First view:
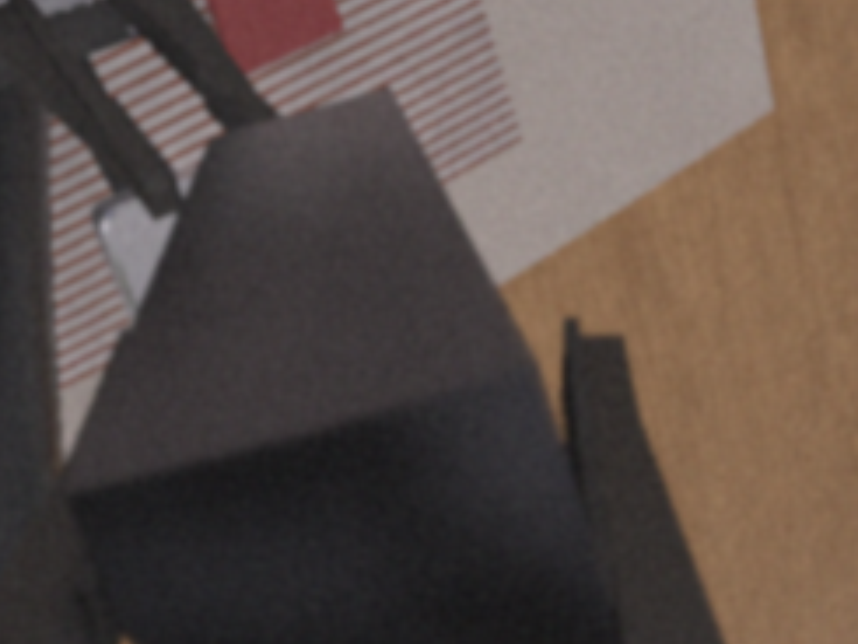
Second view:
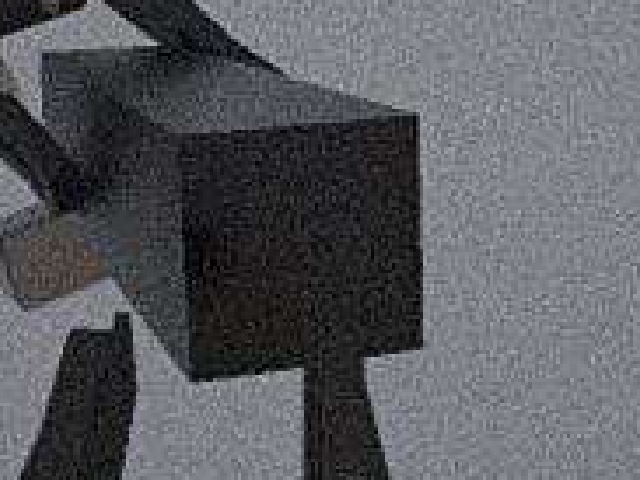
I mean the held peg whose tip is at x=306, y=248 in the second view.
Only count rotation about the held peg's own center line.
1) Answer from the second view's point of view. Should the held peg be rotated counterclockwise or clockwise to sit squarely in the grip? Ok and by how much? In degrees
counterclockwise, 16°
